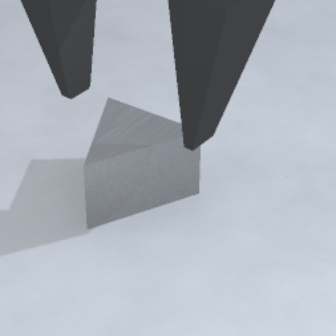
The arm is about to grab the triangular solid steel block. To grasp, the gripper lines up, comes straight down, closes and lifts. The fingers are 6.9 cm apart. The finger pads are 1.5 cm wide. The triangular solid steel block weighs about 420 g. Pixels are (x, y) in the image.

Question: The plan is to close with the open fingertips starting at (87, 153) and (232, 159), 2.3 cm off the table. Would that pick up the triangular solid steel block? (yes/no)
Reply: yes
